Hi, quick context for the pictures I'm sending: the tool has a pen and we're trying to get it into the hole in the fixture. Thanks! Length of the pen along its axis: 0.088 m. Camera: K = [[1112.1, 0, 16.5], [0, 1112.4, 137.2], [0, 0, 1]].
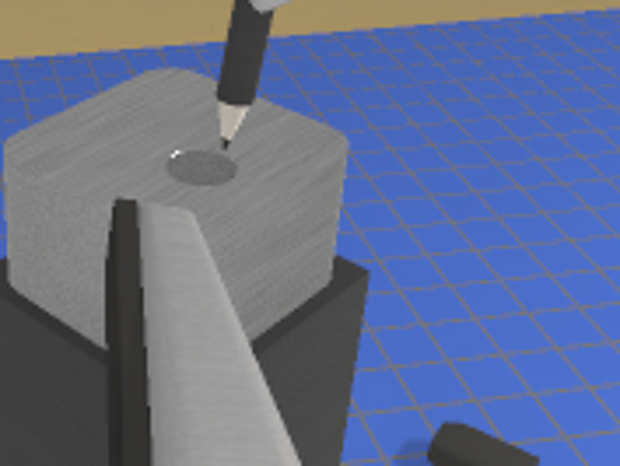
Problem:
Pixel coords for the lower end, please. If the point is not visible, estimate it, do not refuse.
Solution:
[224, 149]
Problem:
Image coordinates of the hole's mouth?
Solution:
[201, 166]
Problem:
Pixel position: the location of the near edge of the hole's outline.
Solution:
[199, 185]
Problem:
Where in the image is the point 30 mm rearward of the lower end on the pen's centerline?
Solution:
[248, 33]
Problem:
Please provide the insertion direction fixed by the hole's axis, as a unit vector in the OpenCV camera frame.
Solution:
[0.03, 0.87, 0.50]
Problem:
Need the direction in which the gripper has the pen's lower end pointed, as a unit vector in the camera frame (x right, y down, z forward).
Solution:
[-0.09, 0.87, 0.49]
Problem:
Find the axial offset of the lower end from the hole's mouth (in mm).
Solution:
4.1 mm
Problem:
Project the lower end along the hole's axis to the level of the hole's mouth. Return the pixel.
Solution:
[223, 164]
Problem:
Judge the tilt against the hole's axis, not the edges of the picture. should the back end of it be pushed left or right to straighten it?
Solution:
left
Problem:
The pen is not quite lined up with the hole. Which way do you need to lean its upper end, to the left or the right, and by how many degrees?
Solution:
To the left, 7°
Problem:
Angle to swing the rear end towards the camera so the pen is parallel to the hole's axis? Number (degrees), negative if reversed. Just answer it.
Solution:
2
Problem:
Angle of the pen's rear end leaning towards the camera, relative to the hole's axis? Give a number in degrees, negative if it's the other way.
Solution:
-2
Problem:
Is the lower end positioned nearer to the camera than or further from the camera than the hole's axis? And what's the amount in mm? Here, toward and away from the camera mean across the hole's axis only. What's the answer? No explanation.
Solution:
further, 1.9 mm
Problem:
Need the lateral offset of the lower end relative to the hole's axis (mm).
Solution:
5.4 mm
